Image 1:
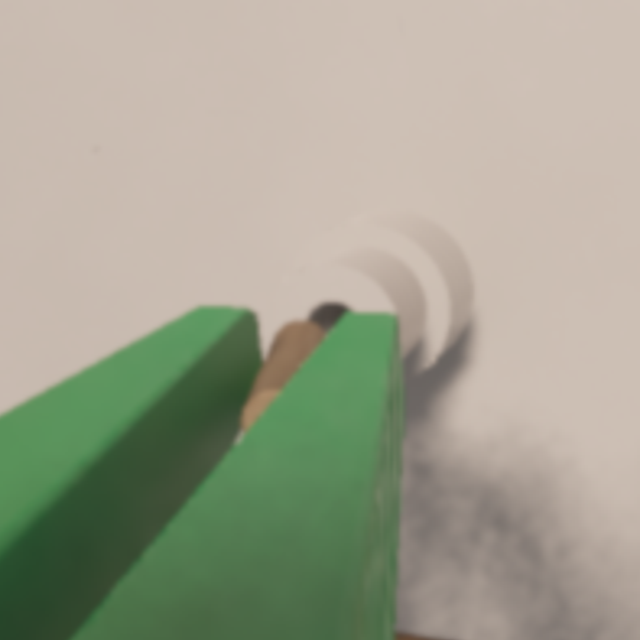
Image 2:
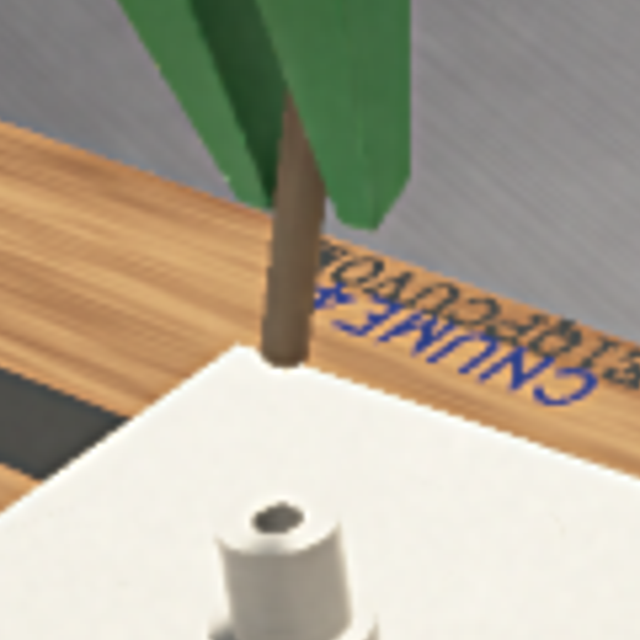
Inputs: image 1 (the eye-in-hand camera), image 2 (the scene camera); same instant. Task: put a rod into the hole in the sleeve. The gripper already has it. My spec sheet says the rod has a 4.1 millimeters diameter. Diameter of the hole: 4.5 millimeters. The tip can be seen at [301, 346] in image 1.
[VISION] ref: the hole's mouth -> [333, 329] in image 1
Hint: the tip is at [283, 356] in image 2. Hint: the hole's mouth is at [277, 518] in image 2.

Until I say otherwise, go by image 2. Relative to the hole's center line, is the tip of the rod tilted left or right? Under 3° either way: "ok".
Left
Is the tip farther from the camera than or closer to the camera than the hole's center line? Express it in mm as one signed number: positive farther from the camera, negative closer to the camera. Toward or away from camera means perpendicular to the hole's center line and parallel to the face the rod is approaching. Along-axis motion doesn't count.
0
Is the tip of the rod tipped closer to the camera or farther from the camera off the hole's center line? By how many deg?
Farther, 7°
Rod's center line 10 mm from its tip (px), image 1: [293, 371]
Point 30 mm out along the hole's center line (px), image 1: [209, 412]
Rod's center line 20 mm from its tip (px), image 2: [305, 154]
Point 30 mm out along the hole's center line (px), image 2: [229, 209]
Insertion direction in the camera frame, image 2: [0.07, 0.83, 0.56]
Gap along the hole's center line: 16 mm
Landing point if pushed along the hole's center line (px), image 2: [306, 512]
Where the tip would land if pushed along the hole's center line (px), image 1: [356, 310]
